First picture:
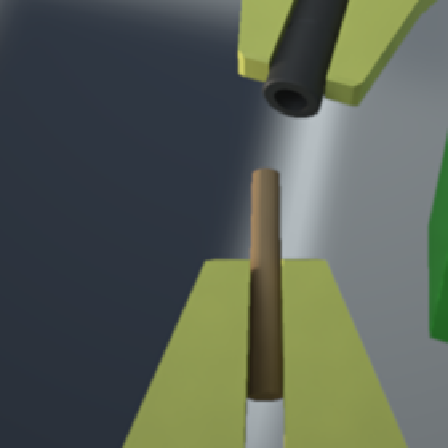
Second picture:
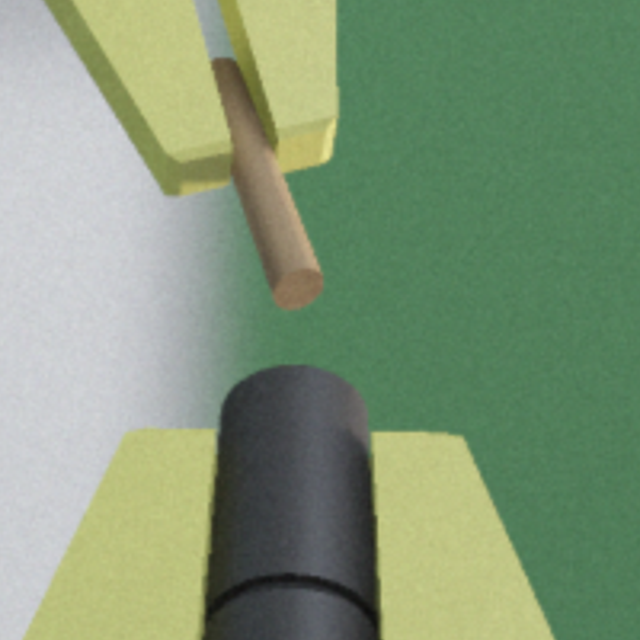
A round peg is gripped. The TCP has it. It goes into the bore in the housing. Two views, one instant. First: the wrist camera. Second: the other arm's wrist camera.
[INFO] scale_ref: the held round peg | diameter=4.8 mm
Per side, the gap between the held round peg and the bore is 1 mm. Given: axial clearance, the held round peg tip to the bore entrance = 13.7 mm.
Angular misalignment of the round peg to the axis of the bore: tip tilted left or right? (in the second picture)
Right
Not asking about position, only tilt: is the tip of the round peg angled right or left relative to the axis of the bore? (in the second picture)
Right
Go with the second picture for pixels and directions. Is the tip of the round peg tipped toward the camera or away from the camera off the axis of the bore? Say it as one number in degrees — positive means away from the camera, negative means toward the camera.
-0.4
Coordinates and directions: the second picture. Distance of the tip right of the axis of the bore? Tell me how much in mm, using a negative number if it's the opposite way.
0.2
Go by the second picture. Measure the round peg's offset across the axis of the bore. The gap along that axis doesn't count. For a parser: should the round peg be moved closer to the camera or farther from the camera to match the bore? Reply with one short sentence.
It should be moved closer to the camera.
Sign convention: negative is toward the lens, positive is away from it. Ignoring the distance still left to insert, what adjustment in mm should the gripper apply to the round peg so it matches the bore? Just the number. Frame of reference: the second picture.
-2.8
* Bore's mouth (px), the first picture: [290, 100]
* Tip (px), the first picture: [266, 175]
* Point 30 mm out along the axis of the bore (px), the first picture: [233, 267]
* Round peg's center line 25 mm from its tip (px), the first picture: [265, 350]
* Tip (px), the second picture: [298, 289]
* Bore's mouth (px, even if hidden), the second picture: [294, 413]
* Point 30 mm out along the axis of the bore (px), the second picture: [299, 133]
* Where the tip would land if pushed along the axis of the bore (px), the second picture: [296, 437]
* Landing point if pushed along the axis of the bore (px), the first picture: [289, 109]
